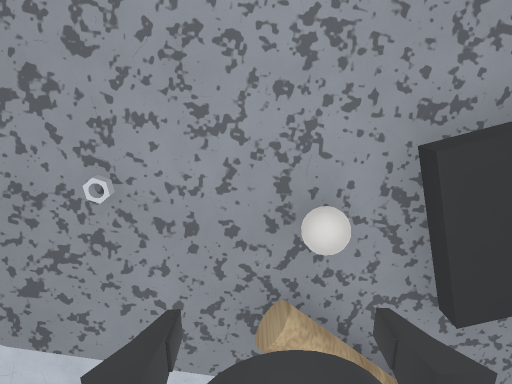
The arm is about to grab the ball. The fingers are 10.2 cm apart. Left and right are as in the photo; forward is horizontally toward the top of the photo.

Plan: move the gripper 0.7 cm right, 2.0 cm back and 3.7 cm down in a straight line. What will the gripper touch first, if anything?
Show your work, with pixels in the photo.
Path of the gripper's tip: [278, 322] to [284, 310]
Height above the table: 7.2 cm to 3.5 cm
Nothing is in the way.
Answer: Nothing
